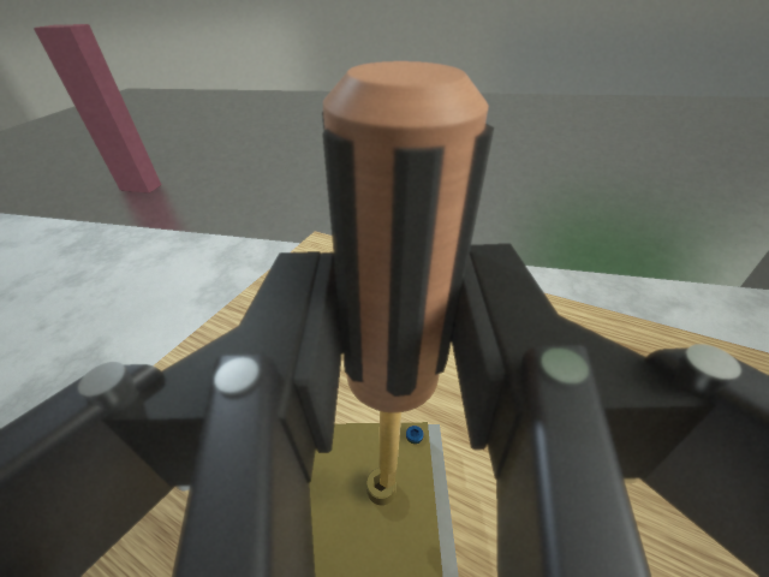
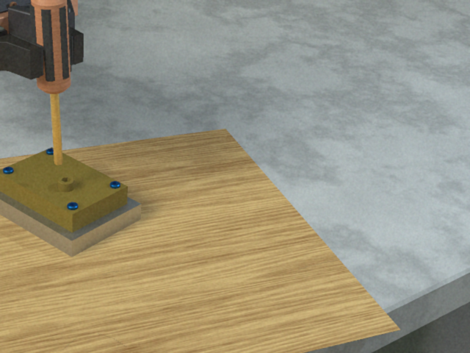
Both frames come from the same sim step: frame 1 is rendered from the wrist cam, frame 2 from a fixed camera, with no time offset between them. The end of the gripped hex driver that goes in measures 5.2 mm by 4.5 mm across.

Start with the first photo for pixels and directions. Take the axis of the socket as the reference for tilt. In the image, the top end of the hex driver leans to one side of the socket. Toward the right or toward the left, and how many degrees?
Toward the right, 3°
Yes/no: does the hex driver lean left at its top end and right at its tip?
no
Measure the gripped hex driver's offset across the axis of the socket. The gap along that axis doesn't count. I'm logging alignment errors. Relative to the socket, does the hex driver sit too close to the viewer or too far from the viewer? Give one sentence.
It sits too close to the viewer.
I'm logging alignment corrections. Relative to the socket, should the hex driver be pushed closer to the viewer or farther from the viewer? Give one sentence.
It should be pushed farther from the viewer.
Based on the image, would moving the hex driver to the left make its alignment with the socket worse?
No
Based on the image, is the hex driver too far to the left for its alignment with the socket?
No
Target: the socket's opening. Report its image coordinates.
(381, 482)
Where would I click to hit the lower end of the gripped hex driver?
(387, 480)
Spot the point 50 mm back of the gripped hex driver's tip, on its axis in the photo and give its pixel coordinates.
(392, 381)
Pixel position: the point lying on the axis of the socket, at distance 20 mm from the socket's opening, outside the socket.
(378, 453)
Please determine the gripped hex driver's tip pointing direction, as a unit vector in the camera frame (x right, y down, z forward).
[-0.01, 0.76, 0.65]
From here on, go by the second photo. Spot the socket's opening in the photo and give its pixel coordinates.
(66, 179)
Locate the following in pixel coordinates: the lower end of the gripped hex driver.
(58, 163)
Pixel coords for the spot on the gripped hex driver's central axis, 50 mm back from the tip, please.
(54, 89)
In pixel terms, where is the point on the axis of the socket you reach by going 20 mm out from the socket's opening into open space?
(65, 150)
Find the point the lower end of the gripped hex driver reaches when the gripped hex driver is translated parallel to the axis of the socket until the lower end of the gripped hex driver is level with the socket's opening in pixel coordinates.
(58, 178)
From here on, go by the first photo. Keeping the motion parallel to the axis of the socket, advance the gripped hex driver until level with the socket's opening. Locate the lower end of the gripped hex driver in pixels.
(388, 494)
